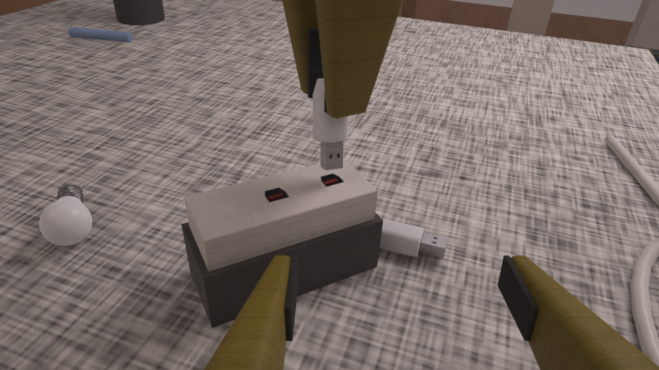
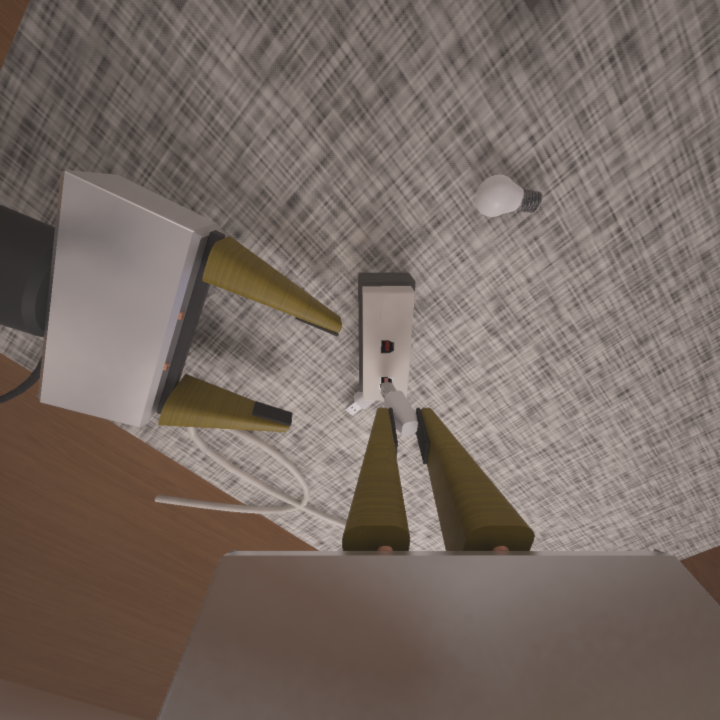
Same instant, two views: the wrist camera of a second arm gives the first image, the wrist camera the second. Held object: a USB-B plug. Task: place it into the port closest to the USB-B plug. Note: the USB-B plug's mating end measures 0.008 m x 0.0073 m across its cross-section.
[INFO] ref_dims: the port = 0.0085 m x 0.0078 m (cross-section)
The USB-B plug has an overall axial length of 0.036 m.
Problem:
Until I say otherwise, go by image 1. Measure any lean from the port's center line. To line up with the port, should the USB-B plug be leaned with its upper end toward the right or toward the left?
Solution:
Its upper end should be leaned toward the right.
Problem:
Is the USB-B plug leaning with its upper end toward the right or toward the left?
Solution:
Its upper end is leaning toward the left.
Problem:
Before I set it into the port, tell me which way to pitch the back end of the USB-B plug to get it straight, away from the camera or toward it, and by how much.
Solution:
Toward the camera by 17°
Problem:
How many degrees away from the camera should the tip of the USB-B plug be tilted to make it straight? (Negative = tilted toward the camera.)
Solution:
17°
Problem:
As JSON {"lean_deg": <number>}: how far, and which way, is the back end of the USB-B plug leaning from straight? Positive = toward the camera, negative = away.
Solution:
{"lean_deg": -17}
